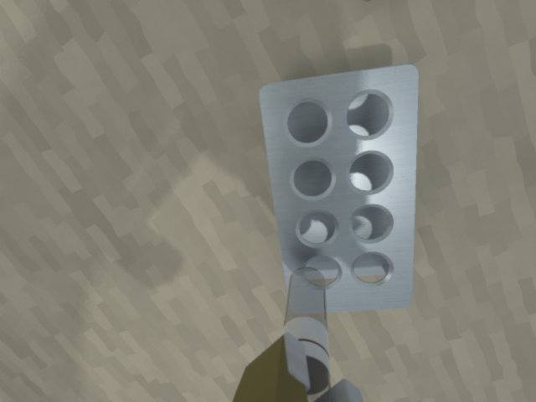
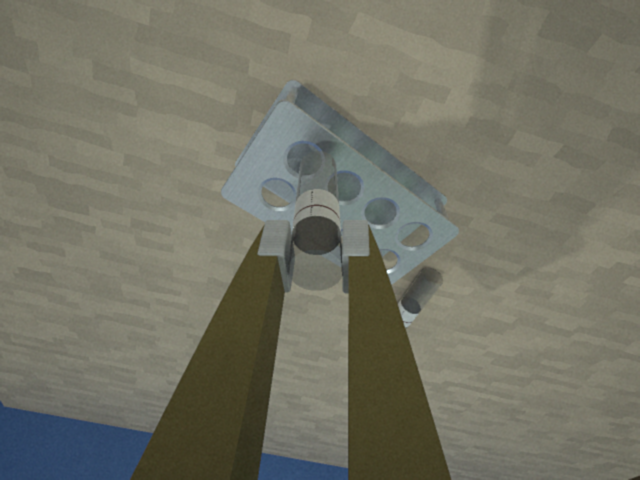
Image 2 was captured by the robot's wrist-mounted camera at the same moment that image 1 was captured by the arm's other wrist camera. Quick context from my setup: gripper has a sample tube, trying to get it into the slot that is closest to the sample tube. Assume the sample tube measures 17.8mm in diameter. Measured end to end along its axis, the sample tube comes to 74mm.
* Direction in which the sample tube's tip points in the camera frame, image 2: [0.01, -0.61, 0.79]
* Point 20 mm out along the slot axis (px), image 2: [300, 180]
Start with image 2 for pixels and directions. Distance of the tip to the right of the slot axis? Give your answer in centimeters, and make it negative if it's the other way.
+0.74
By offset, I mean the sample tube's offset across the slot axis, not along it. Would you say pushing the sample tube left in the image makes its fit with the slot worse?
No
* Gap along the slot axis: 1.28 cm
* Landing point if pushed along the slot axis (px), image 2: [319, 155]
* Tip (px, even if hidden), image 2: [318, 167]
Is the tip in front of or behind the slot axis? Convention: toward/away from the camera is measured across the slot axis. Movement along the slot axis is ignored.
In front
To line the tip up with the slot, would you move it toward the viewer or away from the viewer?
Away
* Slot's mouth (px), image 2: [304, 160]
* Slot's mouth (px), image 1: [321, 273]
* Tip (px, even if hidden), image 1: [307, 281]
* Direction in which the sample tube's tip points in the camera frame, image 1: [0.14, -0.34, 0.93]
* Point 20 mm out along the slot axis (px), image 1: [324, 297]
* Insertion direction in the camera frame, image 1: [0.08, -0.36, 0.93]
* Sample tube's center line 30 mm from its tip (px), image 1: [305, 323]
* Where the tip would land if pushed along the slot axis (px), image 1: [306, 267]
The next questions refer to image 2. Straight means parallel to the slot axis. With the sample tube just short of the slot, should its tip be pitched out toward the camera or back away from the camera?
Out toward the camera
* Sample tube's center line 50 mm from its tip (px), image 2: [316, 227]
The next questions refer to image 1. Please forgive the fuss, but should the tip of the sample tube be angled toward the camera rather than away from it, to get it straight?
Yes
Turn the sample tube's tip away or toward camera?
toward
